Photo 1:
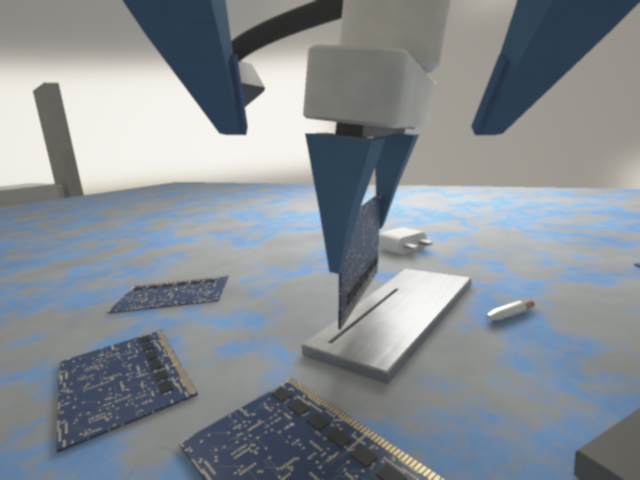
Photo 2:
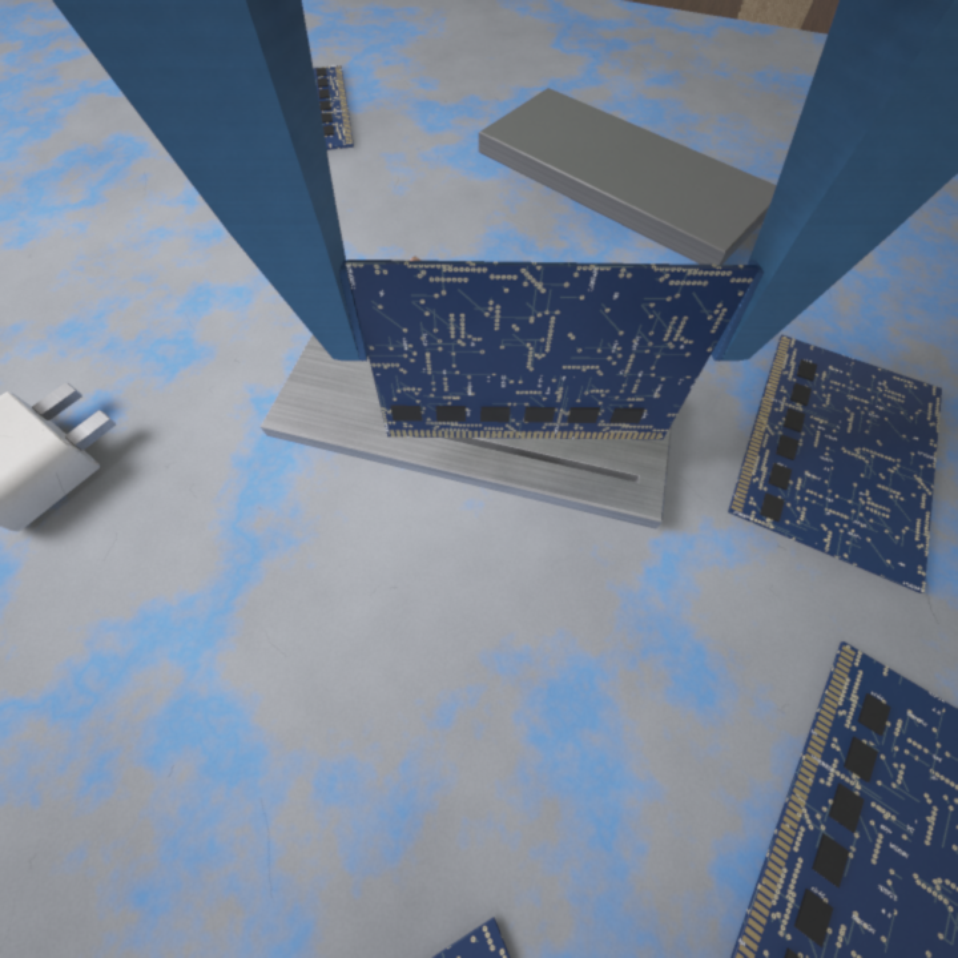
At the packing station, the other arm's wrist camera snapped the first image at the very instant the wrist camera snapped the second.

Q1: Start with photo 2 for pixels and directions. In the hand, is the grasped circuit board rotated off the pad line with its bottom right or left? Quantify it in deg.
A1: Left, 1°
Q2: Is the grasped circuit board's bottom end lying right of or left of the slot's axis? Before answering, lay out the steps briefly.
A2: Bottom at (525, 436), slot at (509, 449)
Gap along the axis ≈ 13.5 mm
Pushed straight in, it lands at (522, 456)
Its miss has a component of 14.2 px right
Scale that way ≈ 2.72 px/mm
Offset = 14.2 / 2.72 = 5.2 mm
Final answer: Right
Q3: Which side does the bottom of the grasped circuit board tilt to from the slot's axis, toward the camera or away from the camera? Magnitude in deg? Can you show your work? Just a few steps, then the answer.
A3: If it were straight, the grasped circuit board would be seen about 33° from end-on
It's seen about 38° from end-on
Its upper end leans 38 - 33 = 5° away from the camera, so its bottom points toward the camera
Final answer: Toward, 5°
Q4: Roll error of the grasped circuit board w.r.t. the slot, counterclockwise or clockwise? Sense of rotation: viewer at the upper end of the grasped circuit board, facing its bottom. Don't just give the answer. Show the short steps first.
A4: Across its bottom, its midline runs from (394, 435) to (655, 438)
Matched to the slot, that would run from (402, 409) to (657, 465)
So it's rolled about 15° counterclockwise
Final answer: Counterclockwise
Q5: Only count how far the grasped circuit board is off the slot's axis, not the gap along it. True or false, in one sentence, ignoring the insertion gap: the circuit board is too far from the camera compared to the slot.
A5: False, it is not too far from the camera.
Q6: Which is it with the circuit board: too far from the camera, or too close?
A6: Too close to the camera, 2.2 mm.
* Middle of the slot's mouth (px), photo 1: (367, 312)
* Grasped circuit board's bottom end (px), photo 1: (360, 296)
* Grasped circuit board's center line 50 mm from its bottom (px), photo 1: (362, 226)
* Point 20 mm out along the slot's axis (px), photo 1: (366, 285)
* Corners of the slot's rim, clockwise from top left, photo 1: (328, 341), (395, 288), (398, 289), (332, 342)
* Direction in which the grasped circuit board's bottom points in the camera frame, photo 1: [0.01, 0.96, 0.28]
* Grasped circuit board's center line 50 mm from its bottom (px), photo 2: (545, 316)
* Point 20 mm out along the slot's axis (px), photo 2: (512, 418)
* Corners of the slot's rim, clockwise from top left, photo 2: (391, 419), (635, 474), (634, 481), (389, 425)
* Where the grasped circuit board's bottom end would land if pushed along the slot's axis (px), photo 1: (362, 314)
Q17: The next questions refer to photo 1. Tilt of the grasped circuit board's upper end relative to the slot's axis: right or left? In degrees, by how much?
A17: Right, 5°
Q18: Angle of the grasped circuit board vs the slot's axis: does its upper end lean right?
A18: Yes
